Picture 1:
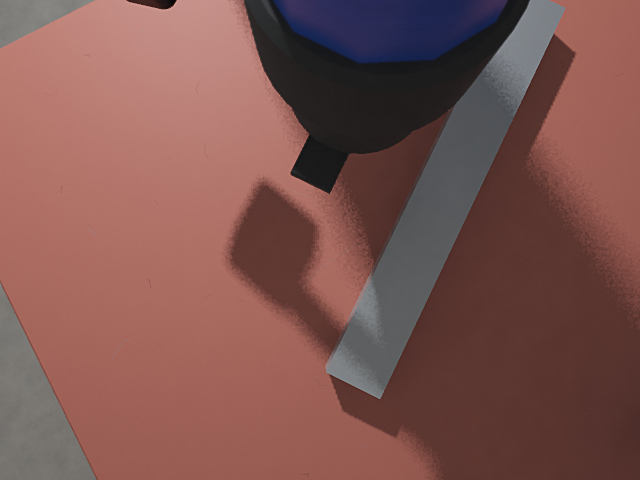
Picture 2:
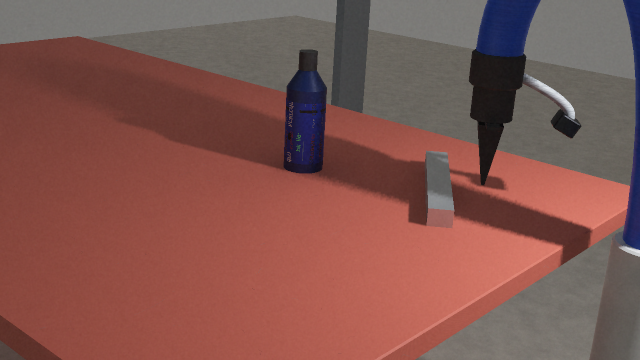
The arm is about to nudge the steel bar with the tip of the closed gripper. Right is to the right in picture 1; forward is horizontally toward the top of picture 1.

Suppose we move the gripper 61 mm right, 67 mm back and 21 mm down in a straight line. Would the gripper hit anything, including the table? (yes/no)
yes
